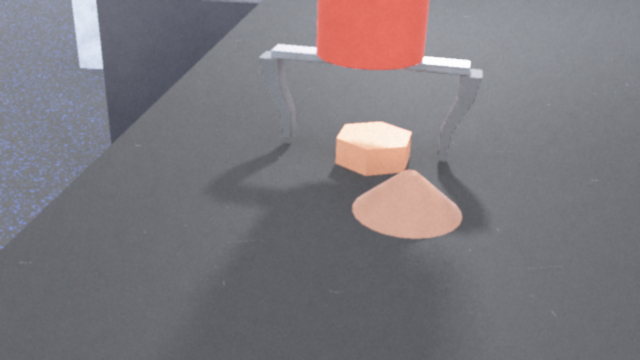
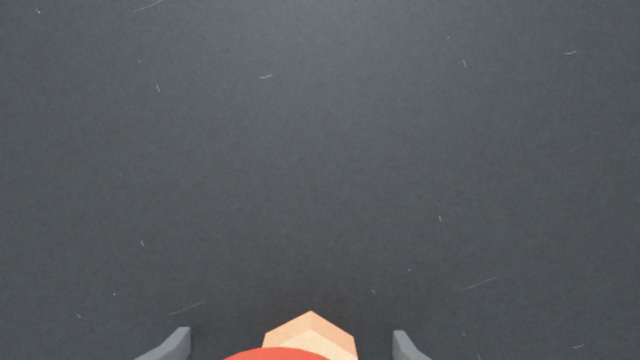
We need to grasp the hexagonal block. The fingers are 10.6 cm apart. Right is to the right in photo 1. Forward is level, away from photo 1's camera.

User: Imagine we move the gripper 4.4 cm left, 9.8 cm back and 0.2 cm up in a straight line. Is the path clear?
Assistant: No
